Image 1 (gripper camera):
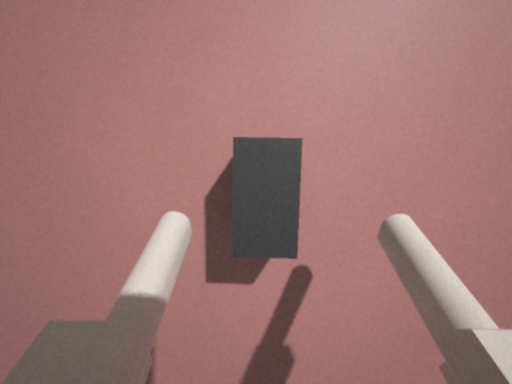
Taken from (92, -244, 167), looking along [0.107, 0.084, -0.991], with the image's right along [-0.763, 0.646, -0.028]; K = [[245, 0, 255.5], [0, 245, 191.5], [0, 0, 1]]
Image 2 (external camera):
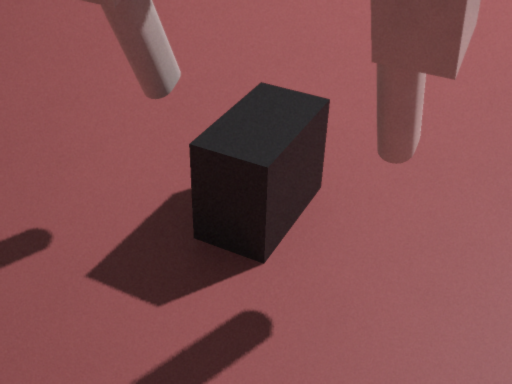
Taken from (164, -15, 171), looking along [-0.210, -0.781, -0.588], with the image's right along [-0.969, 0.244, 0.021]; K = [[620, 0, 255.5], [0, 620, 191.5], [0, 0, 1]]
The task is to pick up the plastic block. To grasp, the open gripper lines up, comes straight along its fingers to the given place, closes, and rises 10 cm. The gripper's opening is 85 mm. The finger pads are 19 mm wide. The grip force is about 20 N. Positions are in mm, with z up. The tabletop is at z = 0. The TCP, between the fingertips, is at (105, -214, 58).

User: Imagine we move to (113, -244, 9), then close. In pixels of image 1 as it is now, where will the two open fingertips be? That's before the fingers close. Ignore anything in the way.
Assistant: (174, 179) and (305, 180)

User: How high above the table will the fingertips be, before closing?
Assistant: 9 mm

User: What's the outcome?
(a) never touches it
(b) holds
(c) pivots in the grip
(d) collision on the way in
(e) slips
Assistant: b
